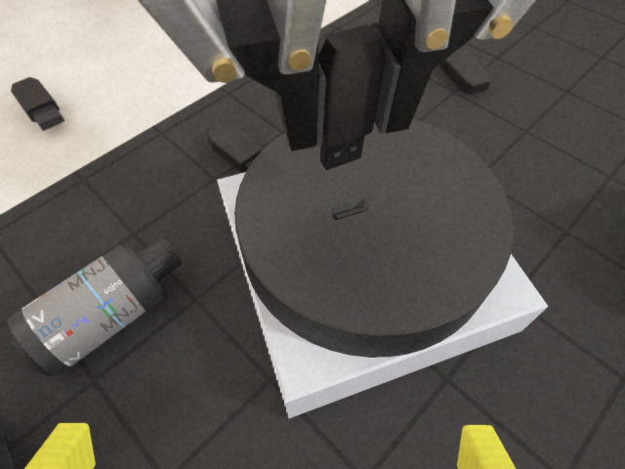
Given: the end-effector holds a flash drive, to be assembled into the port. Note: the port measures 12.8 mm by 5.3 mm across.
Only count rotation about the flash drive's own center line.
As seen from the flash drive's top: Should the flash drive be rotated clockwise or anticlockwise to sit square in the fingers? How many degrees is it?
Clockwise, 10°
